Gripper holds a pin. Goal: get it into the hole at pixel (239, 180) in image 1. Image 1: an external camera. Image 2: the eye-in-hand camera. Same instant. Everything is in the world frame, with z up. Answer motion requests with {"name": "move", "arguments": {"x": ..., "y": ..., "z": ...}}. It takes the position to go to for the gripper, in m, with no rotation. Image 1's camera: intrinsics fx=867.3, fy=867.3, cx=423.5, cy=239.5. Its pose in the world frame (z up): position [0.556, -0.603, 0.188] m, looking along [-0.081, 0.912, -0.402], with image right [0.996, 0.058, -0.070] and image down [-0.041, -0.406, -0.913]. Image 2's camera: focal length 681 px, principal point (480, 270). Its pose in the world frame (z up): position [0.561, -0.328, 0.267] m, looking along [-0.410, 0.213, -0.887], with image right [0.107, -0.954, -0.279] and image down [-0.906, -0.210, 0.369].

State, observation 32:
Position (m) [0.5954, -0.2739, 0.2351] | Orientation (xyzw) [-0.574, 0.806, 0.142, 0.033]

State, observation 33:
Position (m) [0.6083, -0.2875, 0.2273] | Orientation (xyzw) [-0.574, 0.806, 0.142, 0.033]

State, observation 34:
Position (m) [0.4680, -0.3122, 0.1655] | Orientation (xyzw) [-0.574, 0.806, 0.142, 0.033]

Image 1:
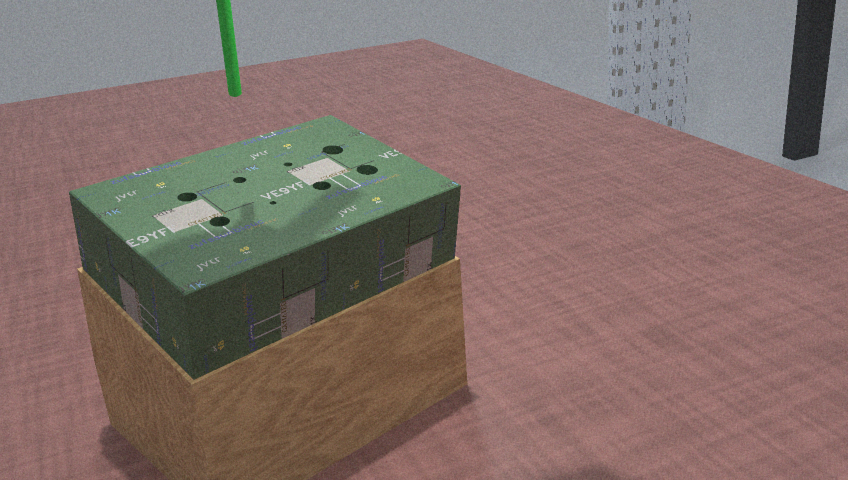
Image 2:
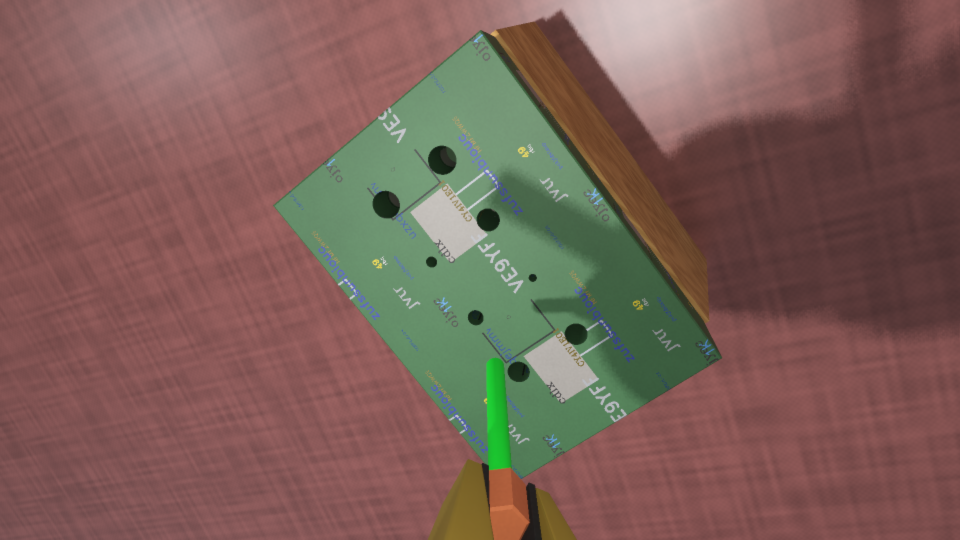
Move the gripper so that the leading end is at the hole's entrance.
{"name": "move", "arguments": {"x": 0.4594, "y": -0.2963, "z": 0.1271}}
